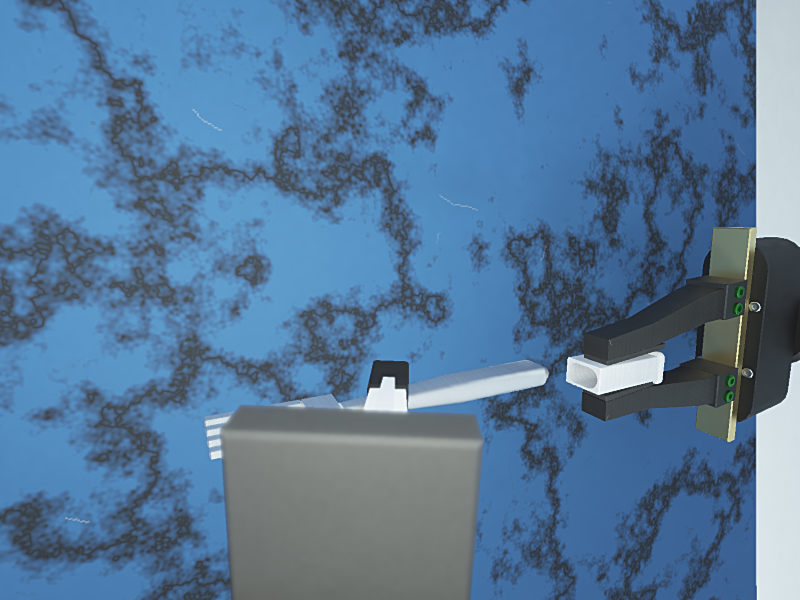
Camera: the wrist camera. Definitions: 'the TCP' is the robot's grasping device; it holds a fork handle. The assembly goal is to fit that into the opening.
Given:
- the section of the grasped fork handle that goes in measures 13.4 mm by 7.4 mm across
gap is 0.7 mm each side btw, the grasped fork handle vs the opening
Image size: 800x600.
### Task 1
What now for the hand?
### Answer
Roll the fork handle 6.0 deg anticlockwise, as seen from its back end. Move the fork handle 5.1 mm toward the bottom of the picture and 3.4 mm further from the camera. Then guide it straight in.
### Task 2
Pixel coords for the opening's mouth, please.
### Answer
[582, 375]
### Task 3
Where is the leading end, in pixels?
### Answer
[541, 370]
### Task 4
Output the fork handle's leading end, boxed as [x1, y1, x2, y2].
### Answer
[533, 363, 548, 378]
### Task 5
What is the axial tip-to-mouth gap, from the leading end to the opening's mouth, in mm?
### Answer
24.3
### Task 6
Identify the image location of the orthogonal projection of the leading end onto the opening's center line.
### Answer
[538, 385]
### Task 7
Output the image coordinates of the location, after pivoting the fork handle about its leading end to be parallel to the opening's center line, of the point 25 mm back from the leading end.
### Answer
[489, 381]
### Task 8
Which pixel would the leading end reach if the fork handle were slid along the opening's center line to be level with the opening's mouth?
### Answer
[585, 362]
